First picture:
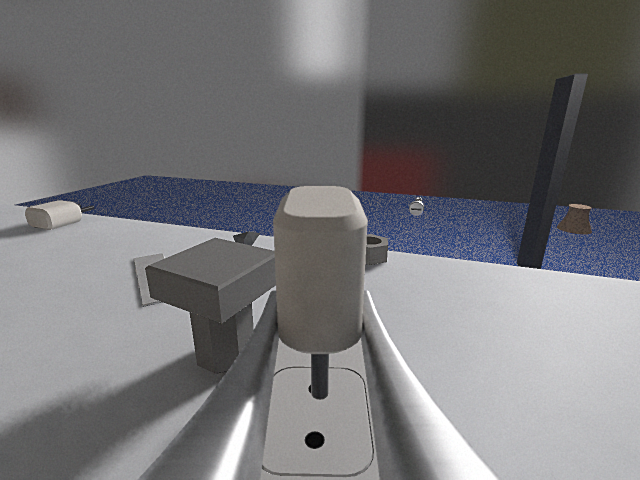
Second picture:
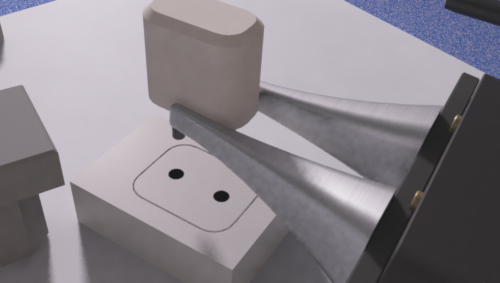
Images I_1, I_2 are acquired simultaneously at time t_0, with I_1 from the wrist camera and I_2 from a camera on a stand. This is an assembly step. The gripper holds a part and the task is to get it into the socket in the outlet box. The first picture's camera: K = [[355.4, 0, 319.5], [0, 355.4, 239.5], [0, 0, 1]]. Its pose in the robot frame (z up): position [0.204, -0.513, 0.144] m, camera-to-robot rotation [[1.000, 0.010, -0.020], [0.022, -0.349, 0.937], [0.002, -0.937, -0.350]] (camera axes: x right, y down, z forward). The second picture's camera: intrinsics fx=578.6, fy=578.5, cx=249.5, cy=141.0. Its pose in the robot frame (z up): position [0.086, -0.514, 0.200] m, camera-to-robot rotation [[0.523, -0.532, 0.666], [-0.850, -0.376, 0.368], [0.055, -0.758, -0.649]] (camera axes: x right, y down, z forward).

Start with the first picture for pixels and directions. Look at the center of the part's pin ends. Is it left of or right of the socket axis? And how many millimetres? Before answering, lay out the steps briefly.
Tip at (319,369), socket at (315,412)
Gap along the axis ≈ 16.8 mm
Pushed straight in, it lands at (319,414)
Its miss has a component of 3.9 px right
Scale that way ≈ 3.34 px/mm
Offset = 3.9 / 3.34 = 1.2 mm
Answer: 1.2 mm right
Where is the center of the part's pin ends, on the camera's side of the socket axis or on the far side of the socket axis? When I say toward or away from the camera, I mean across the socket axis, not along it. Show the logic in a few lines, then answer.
The first picture: tip at (319,369), socket at (315,412)
The second picture: tip at (202,147), socket at (198,184)
Let g be the gap along the axis, d the offset away from the first picture's camera, and s the offset to the right in the first picture
s ≈ 1.2 mm
In the first picture it looks 10.9 mm out along the axis: 0.69 g + 0.72 d - 0.01 s = 10.9
In the second picture it looks 1.5 mm across the axis (right is positive): -0.83 d + 0.56 s = 1.5
Solving: g = 16.9 mm, d = -1.0 mm
Answer: Camera's side
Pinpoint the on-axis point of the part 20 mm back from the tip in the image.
(319,307)
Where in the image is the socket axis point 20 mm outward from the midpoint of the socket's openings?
(315,357)
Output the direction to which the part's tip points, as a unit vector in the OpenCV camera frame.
[0.00, 0.94, 0.35]
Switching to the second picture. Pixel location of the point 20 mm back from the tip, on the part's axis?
(202,97)
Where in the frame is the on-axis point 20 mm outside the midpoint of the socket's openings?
(198,140)
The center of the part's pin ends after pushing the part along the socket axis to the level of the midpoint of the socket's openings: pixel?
(202,184)
